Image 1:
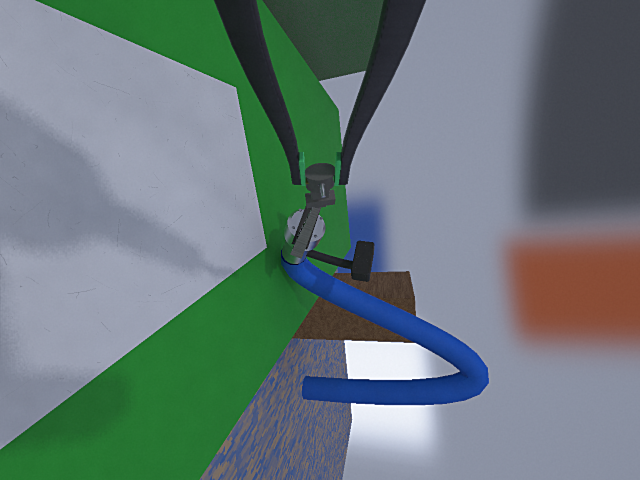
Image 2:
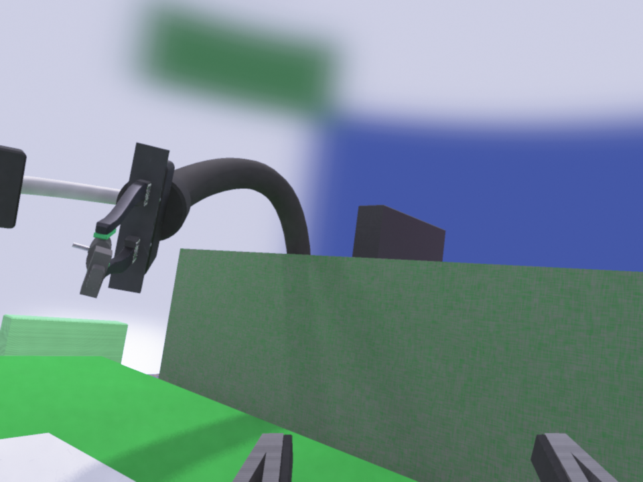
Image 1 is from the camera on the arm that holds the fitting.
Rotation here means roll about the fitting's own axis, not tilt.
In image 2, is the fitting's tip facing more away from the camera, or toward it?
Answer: toward

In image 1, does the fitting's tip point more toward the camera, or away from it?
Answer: away

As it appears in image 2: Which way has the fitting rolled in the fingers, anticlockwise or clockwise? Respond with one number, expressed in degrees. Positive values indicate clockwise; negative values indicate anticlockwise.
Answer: 8

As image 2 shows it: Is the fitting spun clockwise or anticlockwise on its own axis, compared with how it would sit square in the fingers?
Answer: clockwise

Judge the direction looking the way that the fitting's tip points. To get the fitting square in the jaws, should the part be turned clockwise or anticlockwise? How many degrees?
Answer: clockwise, 8°
